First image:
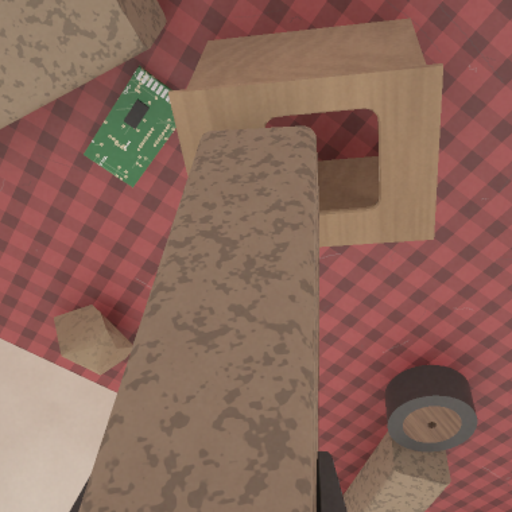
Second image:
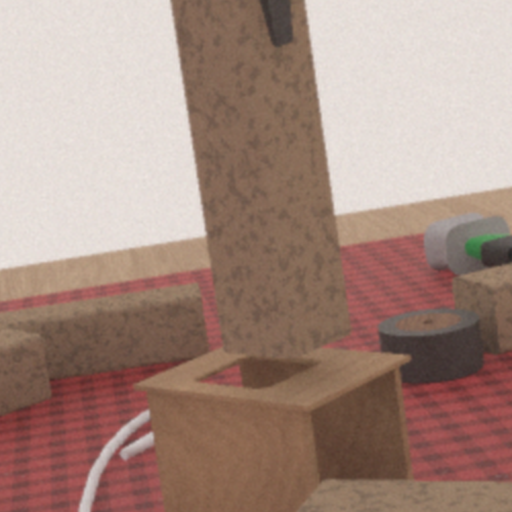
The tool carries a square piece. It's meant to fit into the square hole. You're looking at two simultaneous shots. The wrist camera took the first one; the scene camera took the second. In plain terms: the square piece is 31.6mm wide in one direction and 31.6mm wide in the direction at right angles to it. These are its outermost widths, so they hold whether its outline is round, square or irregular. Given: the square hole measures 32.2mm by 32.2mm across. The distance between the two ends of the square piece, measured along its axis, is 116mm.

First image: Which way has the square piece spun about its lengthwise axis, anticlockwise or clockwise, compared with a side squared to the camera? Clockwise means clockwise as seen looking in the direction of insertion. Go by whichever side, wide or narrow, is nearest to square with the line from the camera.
Anticlockwise
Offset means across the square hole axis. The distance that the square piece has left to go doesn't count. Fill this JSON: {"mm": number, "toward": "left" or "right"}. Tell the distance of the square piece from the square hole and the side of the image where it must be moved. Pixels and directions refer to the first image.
{"mm": 18, "toward": "right"}
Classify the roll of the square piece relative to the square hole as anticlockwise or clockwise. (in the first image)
Clockwise
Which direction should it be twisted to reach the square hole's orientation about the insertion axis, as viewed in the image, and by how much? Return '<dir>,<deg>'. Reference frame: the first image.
counterclockwise,2
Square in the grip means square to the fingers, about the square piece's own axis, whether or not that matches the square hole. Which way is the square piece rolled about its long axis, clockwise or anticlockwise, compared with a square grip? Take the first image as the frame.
Anticlockwise
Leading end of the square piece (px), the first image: (261, 181)
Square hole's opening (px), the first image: (324, 166)
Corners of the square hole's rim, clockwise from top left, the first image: (263, 118), (378, 108), (379, 209), (276, 216)
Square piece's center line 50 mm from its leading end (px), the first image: (246, 292)
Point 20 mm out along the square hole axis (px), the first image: (323, 200)
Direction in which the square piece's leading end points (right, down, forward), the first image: [0.06, -0.66, 0.75]
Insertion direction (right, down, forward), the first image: [0.06, -0.66, 0.75]
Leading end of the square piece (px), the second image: (287, 342)
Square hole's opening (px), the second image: (257, 370)
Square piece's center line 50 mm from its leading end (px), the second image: (265, 190)
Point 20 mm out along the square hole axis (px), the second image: (248, 312)
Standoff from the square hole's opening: 12 mm
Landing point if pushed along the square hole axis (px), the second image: (292, 377)
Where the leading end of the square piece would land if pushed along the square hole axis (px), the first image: (265, 162)
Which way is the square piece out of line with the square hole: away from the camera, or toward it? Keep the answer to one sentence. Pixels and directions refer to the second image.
It is out of line toward the camera.
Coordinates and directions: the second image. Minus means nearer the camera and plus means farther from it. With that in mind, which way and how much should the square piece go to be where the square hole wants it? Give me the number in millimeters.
+14 mm
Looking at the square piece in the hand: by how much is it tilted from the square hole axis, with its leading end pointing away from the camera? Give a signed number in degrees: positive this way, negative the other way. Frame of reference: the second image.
0
